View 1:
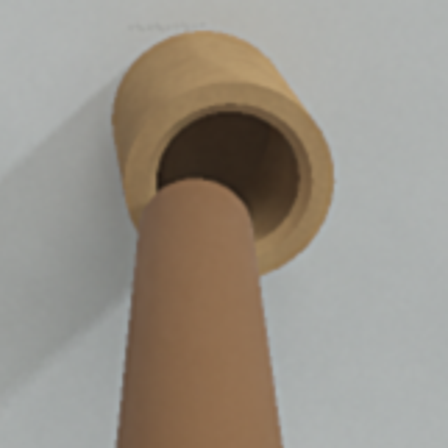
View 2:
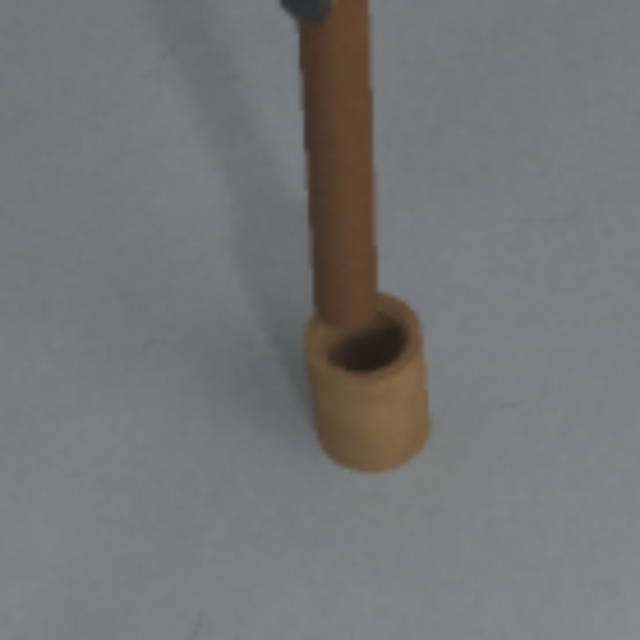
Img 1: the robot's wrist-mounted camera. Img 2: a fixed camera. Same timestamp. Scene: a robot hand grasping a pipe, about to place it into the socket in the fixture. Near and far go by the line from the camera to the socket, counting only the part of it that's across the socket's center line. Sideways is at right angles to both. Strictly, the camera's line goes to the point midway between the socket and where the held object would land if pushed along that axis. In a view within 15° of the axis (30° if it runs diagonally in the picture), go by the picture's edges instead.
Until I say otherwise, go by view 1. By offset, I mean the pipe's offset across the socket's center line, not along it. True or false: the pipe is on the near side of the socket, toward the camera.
False

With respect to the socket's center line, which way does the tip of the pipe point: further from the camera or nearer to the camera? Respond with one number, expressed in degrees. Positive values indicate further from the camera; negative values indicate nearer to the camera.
3

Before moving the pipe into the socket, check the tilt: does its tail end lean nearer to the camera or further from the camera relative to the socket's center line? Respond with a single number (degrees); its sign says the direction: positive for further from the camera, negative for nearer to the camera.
-3

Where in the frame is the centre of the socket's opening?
(229, 183)

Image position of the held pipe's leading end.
(195, 234)

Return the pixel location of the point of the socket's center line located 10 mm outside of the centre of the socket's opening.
(241, 211)

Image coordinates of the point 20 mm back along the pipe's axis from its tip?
(196, 298)

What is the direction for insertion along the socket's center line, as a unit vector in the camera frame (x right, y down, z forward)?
[0.03, -0.25, 0.97]

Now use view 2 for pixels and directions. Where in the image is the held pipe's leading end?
(346, 305)

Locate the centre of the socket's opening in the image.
(362, 336)

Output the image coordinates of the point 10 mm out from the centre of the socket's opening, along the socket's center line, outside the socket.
(358, 303)

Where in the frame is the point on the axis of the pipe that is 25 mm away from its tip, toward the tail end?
(341, 210)

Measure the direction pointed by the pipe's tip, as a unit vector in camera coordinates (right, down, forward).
[-0.02, 0.64, 0.77]

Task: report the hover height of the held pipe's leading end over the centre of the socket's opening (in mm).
3 mm

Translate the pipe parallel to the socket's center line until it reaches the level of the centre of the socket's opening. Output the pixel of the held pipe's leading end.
(347, 315)

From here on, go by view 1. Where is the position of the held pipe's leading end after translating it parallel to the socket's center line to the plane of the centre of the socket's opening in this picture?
(192, 225)
